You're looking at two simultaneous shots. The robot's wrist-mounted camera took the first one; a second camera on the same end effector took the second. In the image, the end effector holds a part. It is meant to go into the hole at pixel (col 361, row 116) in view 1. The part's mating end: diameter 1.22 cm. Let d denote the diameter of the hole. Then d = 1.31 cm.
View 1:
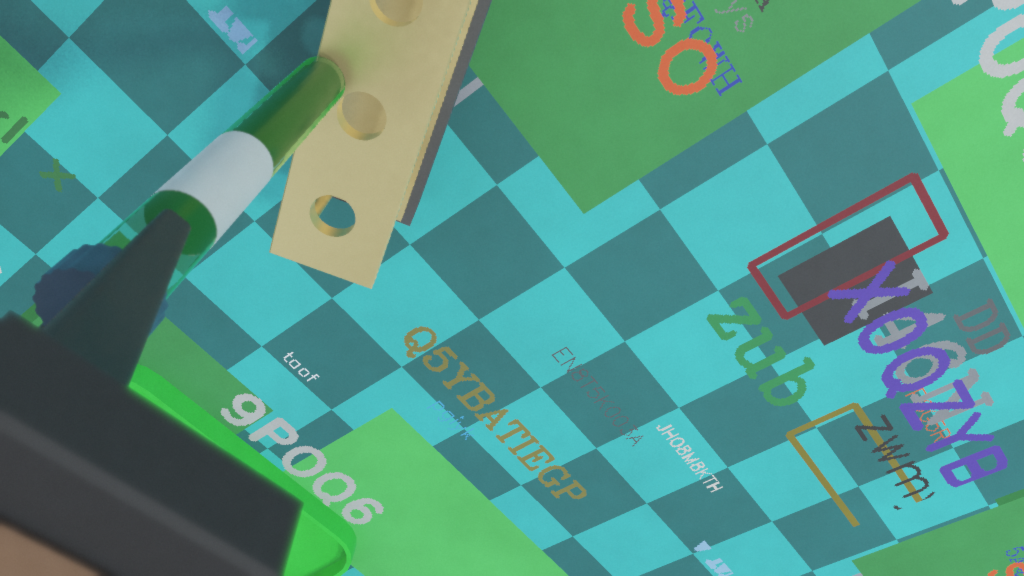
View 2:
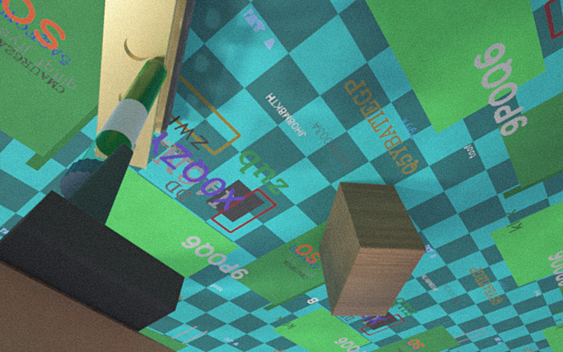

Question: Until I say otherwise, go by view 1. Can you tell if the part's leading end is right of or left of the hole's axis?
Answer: left

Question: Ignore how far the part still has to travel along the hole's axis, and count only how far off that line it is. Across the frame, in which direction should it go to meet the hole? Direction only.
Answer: right

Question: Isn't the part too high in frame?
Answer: Yes

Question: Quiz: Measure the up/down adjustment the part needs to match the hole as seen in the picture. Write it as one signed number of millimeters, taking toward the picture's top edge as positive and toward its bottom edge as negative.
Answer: -10 mm

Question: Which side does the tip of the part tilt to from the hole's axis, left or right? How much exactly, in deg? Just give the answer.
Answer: right, 2°

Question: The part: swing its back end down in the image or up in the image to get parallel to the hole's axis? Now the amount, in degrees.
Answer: up, 1°
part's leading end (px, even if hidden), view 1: [322, 79]
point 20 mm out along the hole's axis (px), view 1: [341, 143]
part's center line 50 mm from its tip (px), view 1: [244, 159]
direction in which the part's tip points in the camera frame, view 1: [0.09, -0.55, 0.83]
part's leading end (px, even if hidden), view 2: [155, 69]
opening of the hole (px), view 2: [137, 48]
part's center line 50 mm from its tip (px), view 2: [132, 111]
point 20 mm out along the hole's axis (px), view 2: [126, 62]
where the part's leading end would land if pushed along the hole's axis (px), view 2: [157, 67]
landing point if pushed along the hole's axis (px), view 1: [326, 76]

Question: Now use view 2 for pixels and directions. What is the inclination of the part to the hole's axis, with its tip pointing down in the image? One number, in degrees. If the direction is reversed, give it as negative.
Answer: 1

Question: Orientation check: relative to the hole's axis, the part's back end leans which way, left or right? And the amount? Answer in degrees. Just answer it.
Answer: right, 2°

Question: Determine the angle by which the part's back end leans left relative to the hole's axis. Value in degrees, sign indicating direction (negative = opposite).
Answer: -2
